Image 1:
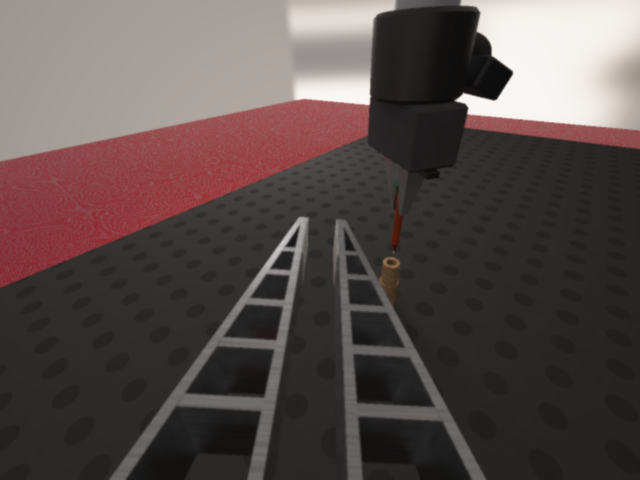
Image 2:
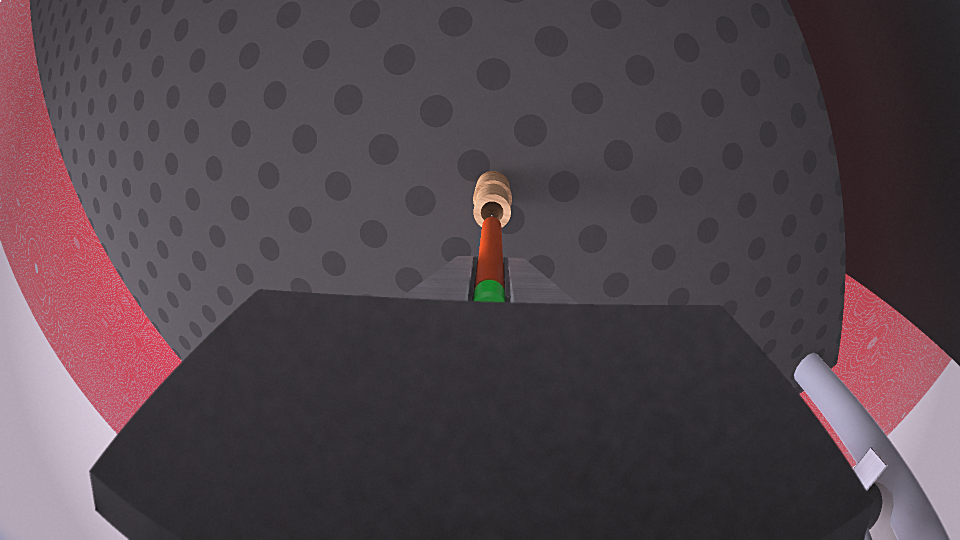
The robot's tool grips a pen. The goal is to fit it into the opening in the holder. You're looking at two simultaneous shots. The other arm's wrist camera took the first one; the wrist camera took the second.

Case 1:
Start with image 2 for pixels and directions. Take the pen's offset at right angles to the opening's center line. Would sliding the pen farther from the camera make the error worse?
No

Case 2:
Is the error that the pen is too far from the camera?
No
